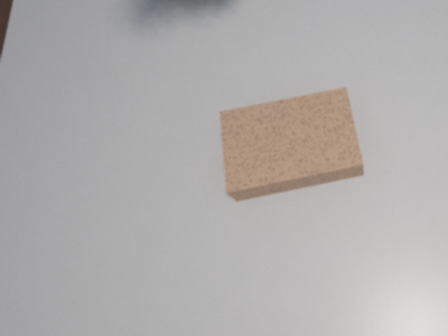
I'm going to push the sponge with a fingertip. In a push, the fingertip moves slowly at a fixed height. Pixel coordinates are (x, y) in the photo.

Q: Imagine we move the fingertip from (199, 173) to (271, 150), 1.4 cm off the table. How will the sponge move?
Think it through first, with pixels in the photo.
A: In the photo, it goes mostly right.
The center of mass is at (292, 143).
The push's line passes through the center of mass.
Pushing right, through the center of mass, slides it with almost no turn.
Answer: It slides along with almost no turn.
